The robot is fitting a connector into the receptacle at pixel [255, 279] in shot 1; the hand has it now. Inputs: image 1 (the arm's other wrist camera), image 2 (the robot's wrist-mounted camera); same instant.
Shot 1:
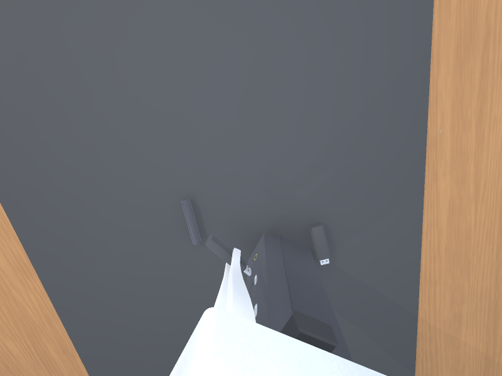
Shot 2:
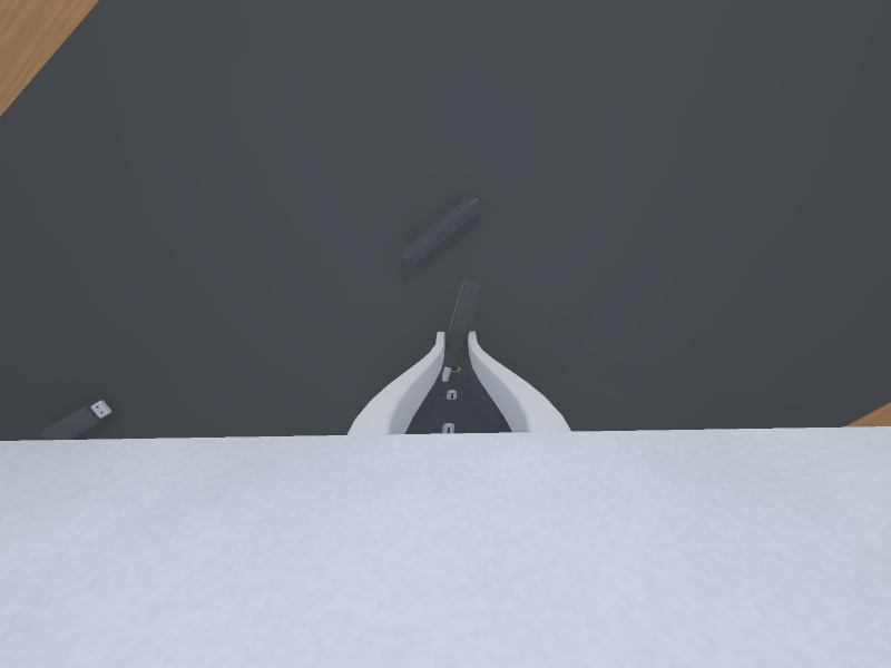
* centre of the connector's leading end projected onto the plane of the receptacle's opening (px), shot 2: (445, 384)

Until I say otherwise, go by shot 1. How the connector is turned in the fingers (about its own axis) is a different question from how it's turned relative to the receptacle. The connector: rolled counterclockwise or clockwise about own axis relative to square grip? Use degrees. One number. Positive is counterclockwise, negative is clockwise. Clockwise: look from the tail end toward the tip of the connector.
0

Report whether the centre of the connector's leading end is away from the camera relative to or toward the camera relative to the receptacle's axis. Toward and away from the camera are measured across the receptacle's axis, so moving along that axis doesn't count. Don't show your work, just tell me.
away

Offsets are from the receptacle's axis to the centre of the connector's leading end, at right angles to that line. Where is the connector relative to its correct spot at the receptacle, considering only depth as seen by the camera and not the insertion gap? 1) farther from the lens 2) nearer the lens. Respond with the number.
1
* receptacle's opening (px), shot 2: (451, 394)
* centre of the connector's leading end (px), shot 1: (250, 272)

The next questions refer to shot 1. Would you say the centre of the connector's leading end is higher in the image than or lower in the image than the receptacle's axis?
higher

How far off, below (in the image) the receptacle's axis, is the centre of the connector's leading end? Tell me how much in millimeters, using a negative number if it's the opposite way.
-3.2

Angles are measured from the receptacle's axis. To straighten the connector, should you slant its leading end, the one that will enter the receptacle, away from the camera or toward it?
toward
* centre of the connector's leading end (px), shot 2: (444, 378)
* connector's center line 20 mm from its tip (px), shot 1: (230, 256)
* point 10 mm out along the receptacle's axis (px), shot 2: (451, 371)
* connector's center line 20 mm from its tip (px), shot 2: (457, 333)
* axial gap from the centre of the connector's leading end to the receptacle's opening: 3.0 mm
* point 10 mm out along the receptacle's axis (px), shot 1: (243, 274)

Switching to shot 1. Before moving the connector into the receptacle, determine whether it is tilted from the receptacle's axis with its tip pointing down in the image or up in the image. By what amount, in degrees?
14 deg down
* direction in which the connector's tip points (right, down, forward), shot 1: [0.73, 0.66, 0.20]
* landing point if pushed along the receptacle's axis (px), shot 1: (253, 273)

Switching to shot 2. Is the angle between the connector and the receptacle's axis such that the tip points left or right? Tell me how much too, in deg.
17 deg left

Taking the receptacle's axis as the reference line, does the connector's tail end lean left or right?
right
